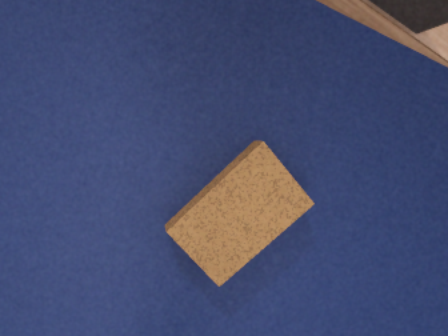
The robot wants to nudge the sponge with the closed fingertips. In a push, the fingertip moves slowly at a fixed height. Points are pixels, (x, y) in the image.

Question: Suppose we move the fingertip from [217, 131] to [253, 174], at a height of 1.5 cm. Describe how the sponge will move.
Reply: It slides, and turns clockwise by about 20° (seen from above).
